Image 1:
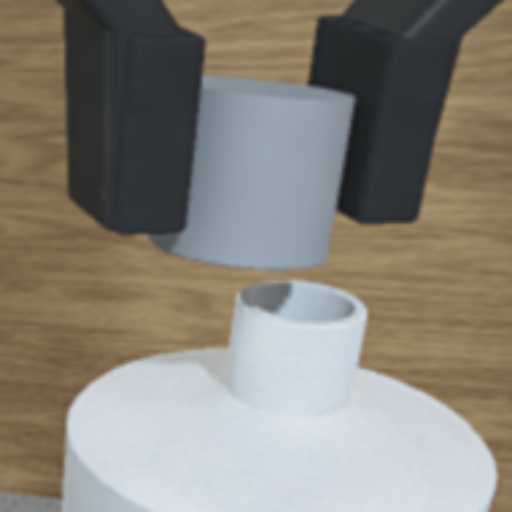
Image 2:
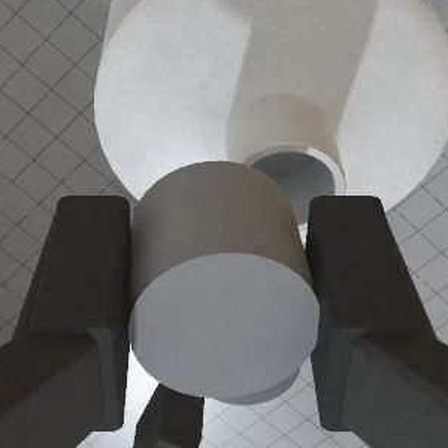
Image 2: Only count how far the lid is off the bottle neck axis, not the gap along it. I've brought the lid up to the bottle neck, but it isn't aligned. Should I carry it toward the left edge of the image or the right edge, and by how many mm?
The right edge, 11.5 mm
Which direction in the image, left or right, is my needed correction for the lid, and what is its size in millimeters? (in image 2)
Right, 11.5 mm
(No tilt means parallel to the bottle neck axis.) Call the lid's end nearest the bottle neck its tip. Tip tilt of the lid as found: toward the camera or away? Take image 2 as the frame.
As found, the tip is tilted 4.7° away from the camera.
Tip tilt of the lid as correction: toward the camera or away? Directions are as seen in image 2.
As correction, the tip should be tilted 4.7° toward the camera.
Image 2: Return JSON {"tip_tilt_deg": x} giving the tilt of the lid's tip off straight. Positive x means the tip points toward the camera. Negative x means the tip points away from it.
{"tip_tilt_deg": -4.7}
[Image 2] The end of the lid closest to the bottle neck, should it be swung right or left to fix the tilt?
It should be swung right.
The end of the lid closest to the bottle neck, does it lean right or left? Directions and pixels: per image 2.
It leans left.
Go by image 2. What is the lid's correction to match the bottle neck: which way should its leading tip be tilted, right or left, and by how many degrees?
Right, 3.6 degrees
